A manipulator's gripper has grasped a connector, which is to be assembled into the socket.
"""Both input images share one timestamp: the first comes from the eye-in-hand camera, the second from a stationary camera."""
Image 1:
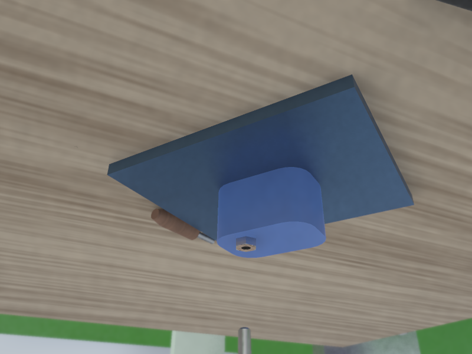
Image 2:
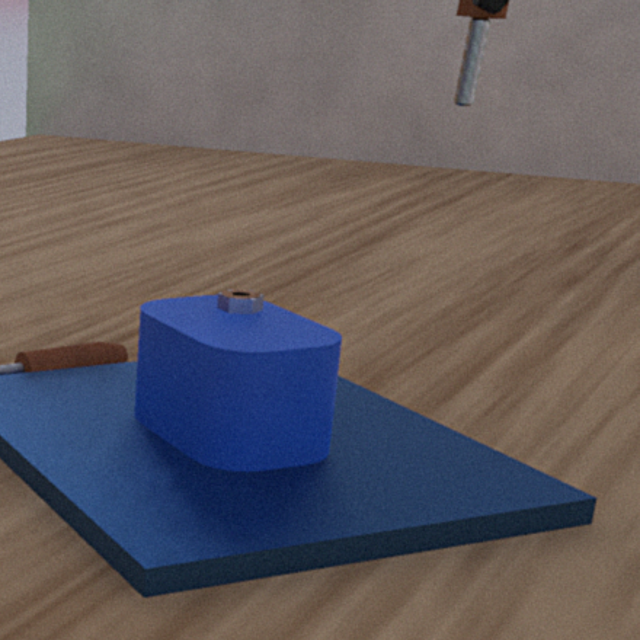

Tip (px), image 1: (244, 328)
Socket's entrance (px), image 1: (246, 247)
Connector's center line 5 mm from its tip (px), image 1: (244, 345)
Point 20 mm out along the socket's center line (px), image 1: (246, 291)
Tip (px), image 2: (462, 105)
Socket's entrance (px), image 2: (241, 294)
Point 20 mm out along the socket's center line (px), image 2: (248, 208)
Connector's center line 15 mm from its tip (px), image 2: (477, 32)
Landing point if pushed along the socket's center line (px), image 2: (435, 302)
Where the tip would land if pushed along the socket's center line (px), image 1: (244, 205)
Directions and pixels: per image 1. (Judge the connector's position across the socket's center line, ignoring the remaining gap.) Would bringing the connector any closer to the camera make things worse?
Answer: Yes
